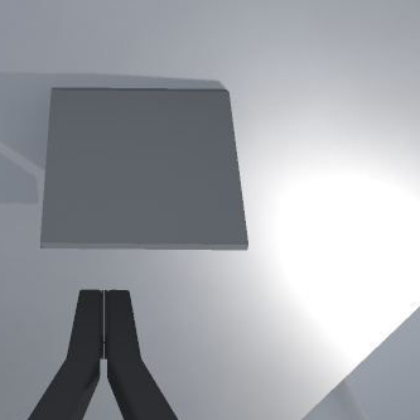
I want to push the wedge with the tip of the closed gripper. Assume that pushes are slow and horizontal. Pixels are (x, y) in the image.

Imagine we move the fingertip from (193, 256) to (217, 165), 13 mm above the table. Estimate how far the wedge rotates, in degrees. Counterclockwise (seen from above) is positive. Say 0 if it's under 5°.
29
